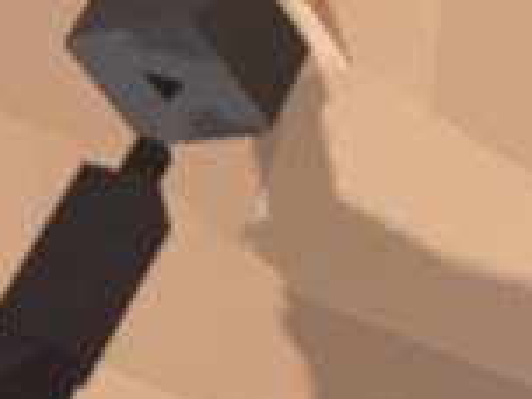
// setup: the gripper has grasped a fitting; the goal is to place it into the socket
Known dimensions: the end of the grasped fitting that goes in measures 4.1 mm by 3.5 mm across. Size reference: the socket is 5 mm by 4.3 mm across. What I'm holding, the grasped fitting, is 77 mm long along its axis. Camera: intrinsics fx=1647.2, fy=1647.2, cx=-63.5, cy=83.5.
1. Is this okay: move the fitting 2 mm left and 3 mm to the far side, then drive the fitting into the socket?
No. Tilt the fitting's rear end 2° to the far side, pivoting on its leading end. Turn it 24° counterclockwise, as seen from its rear end. Then make that move, and slide it straight in.
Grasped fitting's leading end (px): x=156, y=144
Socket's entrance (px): x=165, y=85
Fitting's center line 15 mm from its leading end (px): x=87, y=265
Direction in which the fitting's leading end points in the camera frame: [0.48, -0.69, 0.54]
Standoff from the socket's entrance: 9 mm
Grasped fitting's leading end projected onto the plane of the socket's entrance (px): x=193, y=77
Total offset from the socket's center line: 4 mm
